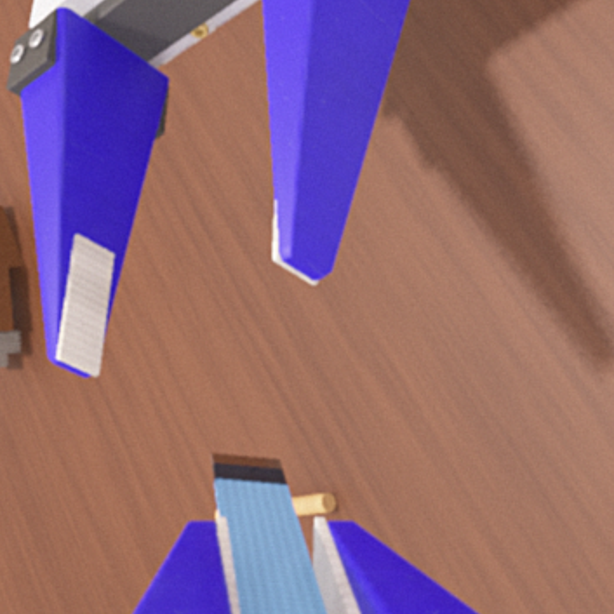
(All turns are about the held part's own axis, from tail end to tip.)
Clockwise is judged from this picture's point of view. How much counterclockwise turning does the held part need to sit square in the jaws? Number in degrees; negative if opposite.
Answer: 6
